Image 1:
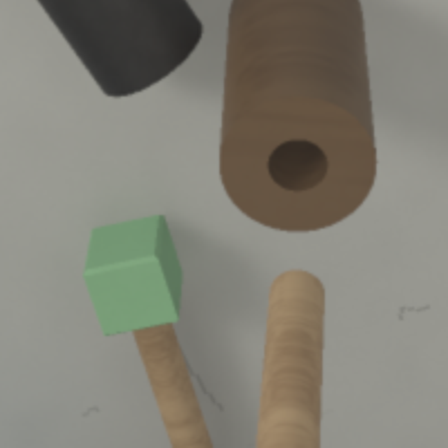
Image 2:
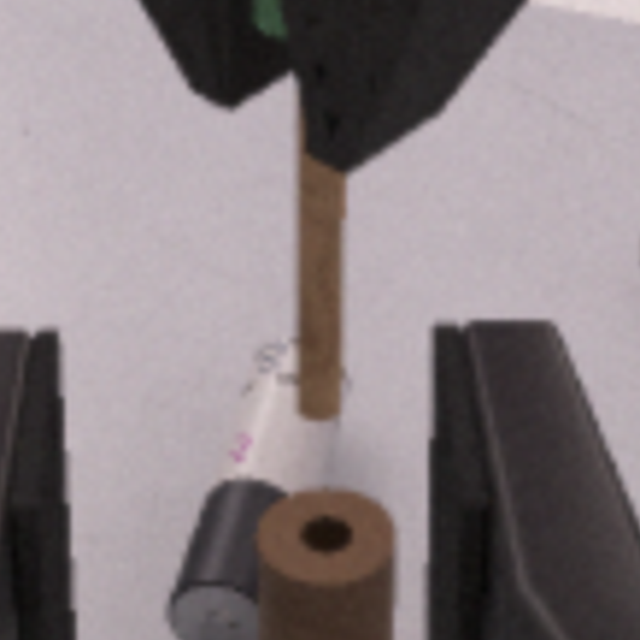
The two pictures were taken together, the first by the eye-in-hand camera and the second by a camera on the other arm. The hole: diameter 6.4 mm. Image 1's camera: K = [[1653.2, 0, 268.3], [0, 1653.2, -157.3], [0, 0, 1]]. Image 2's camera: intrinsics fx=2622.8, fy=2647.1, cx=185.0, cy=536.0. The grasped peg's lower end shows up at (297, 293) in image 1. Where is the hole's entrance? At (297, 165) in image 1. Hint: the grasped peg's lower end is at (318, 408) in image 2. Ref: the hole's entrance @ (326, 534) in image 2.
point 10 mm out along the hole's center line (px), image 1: (298, 220)
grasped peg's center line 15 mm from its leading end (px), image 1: (291, 393)
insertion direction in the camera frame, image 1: [0.01, -0.37, 0.93]
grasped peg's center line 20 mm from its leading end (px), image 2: (320, 258)
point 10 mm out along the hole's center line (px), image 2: (326, 471)
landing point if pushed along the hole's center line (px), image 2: (318, 539)
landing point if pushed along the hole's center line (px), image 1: (295, 175)
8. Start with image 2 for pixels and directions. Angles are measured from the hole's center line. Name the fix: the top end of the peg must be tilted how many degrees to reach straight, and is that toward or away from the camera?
4 degrees toward the camera
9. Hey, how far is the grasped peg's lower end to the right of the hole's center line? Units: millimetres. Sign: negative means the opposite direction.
-1.0
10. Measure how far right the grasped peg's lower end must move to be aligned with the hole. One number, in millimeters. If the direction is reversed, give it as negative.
1.0
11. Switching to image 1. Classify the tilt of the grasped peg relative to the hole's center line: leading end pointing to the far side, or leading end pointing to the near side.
far side
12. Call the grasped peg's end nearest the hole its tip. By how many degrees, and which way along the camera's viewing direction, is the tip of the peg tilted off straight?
4° away from the camera
